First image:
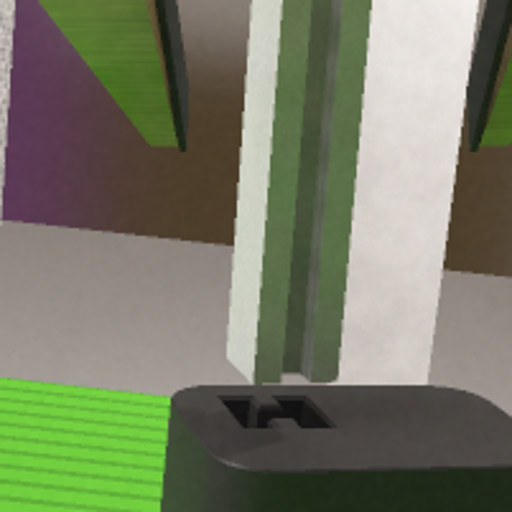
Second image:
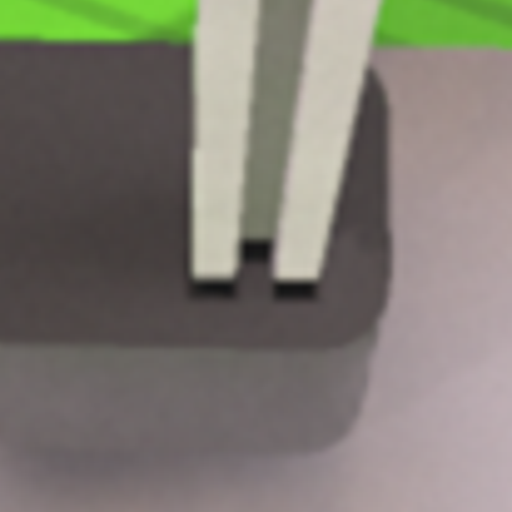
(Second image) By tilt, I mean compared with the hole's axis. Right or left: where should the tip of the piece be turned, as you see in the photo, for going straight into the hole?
right
